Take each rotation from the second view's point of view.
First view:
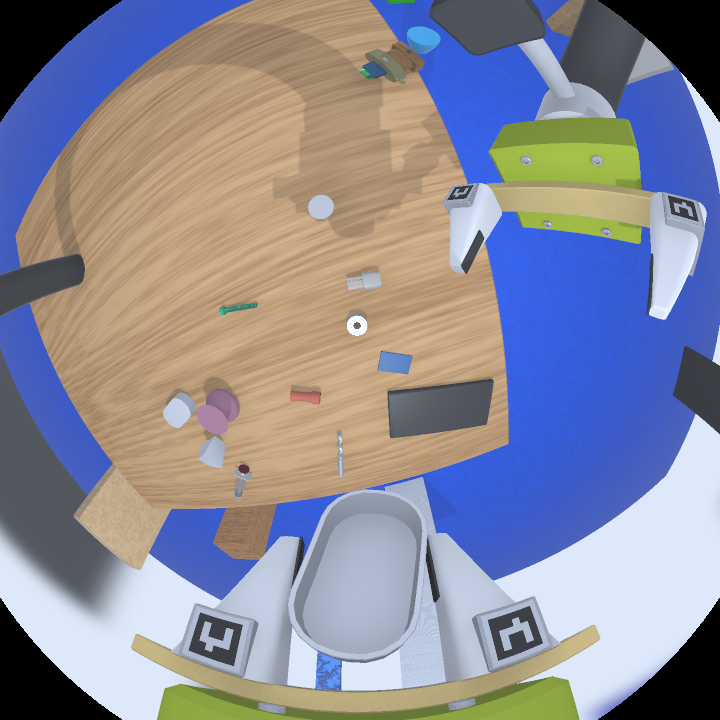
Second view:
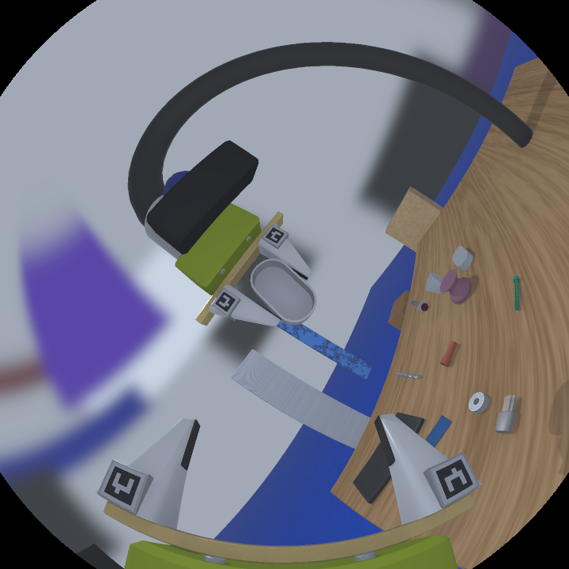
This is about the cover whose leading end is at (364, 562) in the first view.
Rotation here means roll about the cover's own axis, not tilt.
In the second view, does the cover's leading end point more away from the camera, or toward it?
toward
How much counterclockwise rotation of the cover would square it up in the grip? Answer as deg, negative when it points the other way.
+13
